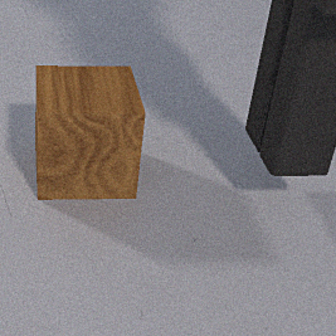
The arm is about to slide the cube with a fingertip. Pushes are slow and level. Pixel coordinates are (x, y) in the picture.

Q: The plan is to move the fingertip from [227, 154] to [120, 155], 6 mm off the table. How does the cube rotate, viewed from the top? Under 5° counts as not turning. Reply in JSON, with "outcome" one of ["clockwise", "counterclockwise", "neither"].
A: {"outcome": "neither"}
